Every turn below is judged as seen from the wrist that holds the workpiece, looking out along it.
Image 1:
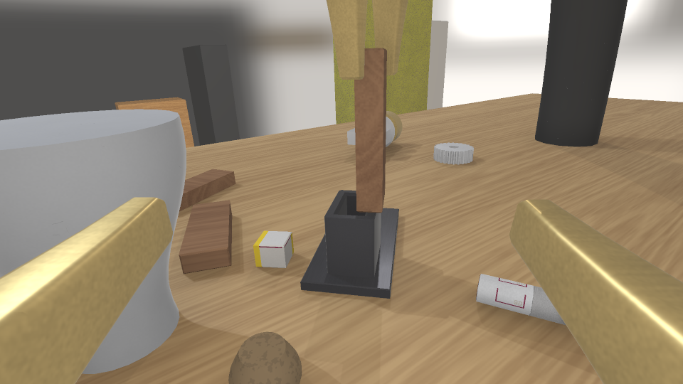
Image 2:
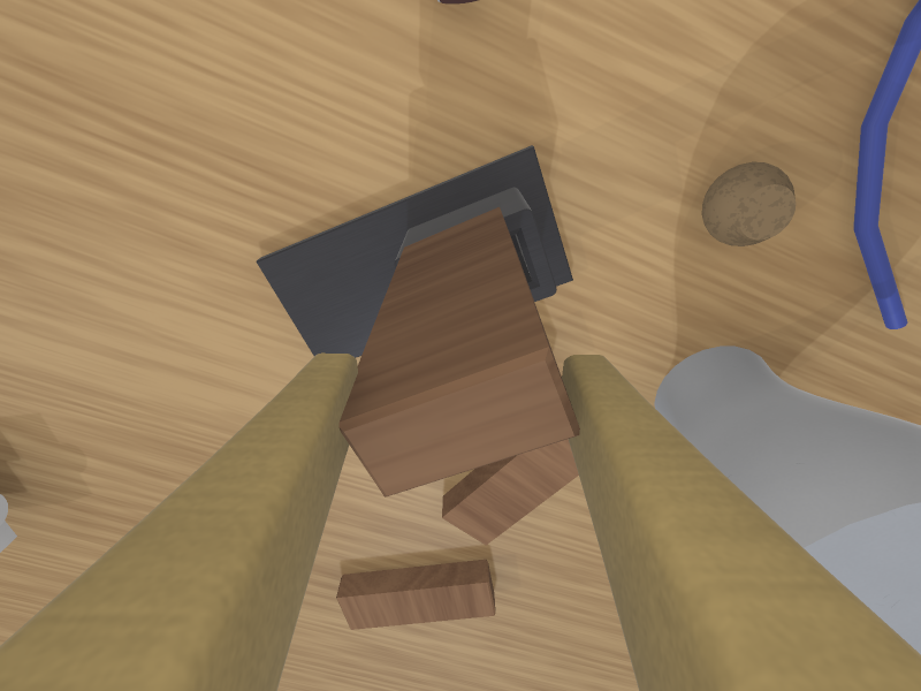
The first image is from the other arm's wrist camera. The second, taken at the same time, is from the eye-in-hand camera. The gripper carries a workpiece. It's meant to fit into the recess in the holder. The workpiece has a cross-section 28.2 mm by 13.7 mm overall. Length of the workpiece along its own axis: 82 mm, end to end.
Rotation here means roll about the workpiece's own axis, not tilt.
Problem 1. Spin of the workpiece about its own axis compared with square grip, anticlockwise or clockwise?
anticlockwise
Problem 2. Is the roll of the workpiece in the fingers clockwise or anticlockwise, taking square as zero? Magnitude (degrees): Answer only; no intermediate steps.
anticlockwise, 23°
